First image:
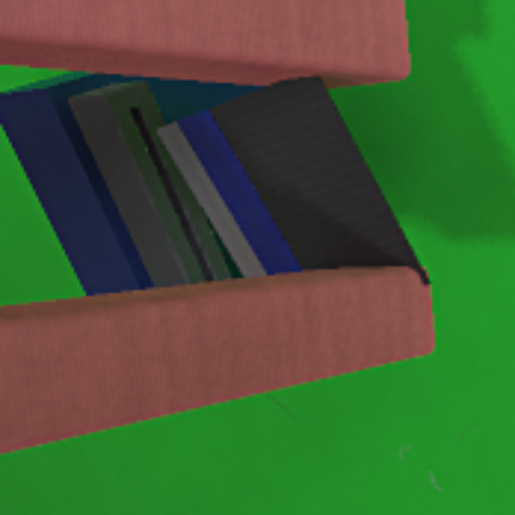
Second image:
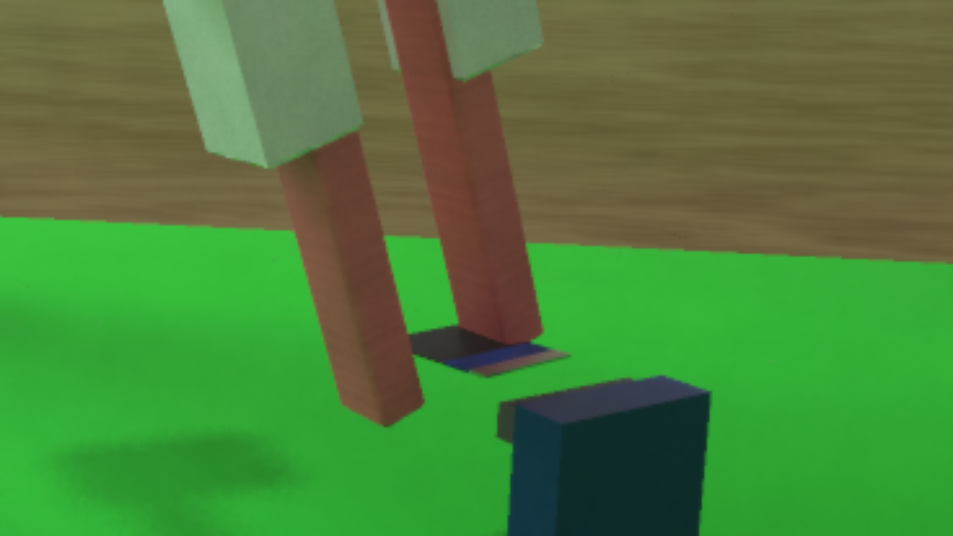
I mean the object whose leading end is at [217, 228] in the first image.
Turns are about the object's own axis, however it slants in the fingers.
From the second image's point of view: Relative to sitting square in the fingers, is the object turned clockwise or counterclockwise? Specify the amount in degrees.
Clockwise, 21 degrees
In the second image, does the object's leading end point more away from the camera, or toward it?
Toward
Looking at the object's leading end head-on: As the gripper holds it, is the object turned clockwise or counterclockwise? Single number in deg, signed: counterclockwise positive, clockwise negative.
-21
